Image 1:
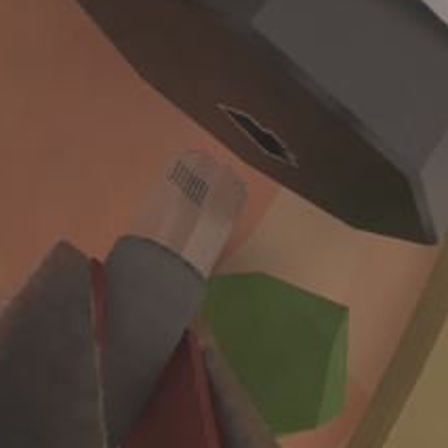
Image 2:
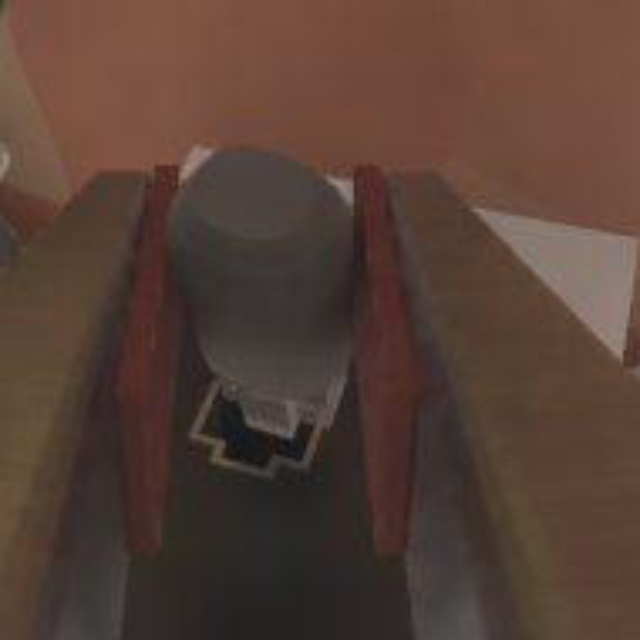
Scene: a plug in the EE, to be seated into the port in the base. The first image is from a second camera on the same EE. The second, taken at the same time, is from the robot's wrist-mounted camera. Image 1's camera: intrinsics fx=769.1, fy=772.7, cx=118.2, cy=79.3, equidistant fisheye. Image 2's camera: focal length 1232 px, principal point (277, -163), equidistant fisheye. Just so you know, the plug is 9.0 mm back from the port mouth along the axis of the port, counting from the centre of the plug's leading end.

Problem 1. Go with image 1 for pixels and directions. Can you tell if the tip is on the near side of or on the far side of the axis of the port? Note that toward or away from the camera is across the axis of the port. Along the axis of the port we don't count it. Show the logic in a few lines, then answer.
Image 1: tip at (211, 172), port at (258, 135)
Image 2: tip at (286, 387), port at (259, 424)
Let g be the gap along the axis, d the offset away from image 1's camera, and s the offset to the right in image 1
s ≈ -2.4 mm
In image 1 it looks 8.4 mm out along the axis: 0.98 g + 0.2 d = 8.4
In image 2 it looks 4.0 mm out along the axis: 0.54 g + 0.8 d - 0.26 s = 4.0
Solving: g = 8.9 mm, d = -1.8 mm
Answer: Near side

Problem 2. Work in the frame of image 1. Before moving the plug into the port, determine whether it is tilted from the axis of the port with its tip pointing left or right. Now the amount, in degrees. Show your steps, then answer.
Tip at (211, 172)
30 mm back along its center line: (113, 353)
If it were straight, that would be at (85, 334)
The difference has a component of 32.6 px right
At about 7.11 px/mm, that's 32.6 / 7.11 = 4.6 mm
Its tail end leans asin(4.6 / 30) = 9° that way, so its tip points left
Answer: Left, 9°

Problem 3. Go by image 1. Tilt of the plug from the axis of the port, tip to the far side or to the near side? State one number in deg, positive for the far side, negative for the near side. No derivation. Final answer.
14

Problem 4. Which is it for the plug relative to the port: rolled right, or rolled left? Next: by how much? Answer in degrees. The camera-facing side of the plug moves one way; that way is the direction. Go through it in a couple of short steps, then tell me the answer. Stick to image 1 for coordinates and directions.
Across its tip, its midline runs from (188, 149) to (233, 193)
Matched to the port, that would run from (187, 149) to (233, 193)
So it's rolled about 1° right
Answer: Right, 1°
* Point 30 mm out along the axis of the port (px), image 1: (137, 295)
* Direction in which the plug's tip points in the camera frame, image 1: [0.48, -0.78, 0.41]
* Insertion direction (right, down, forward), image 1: [0.61, -0.78, 0.15]
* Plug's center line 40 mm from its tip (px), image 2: (258, 228)
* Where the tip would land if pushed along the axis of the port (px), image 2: (285, 431)
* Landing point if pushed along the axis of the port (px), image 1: (247, 123)

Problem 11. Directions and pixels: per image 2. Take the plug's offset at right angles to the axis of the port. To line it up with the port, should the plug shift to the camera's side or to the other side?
the other side

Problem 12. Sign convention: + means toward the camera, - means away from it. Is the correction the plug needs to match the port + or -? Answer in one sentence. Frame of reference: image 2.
The correction is -.
